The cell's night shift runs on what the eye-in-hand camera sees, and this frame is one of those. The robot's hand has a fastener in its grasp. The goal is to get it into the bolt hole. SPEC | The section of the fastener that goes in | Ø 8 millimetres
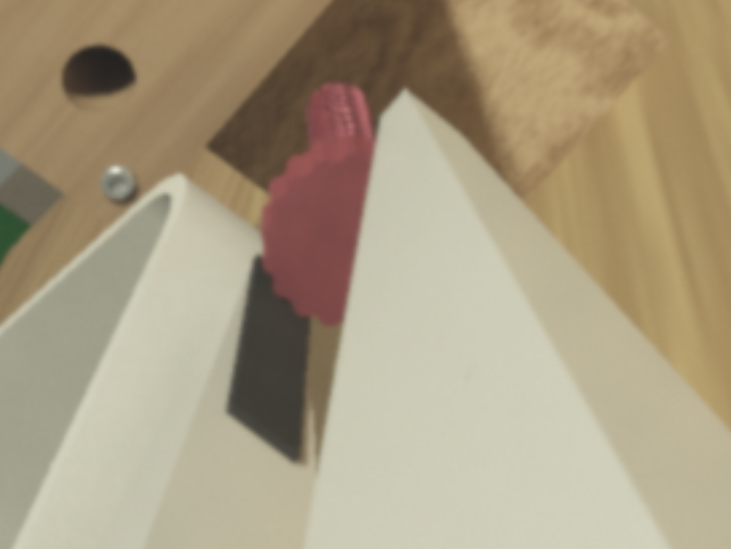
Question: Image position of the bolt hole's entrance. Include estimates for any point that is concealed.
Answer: x=98, y=79
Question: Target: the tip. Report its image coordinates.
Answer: x=337, y=110
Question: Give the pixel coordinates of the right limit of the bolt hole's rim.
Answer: x=136, y=81
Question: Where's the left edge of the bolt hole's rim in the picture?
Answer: x=61, y=77
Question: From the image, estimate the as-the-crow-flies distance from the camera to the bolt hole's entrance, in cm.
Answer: 18.3 cm
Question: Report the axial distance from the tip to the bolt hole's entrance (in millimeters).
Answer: 1.3 mm
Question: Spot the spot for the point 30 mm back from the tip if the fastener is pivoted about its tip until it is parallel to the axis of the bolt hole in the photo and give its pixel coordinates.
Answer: x=351, y=210
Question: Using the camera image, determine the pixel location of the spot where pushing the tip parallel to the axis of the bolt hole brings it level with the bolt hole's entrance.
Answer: x=337, y=106
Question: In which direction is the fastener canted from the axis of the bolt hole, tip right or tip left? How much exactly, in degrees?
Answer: 0°
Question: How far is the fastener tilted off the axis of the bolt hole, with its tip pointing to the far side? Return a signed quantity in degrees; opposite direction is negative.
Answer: 0
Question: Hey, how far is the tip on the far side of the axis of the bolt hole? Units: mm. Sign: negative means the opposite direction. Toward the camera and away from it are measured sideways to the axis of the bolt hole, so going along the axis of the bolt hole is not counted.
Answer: 1.5
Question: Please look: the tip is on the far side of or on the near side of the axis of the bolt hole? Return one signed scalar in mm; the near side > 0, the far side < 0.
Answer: -1.5
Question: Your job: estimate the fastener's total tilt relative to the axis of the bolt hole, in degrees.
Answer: 0°
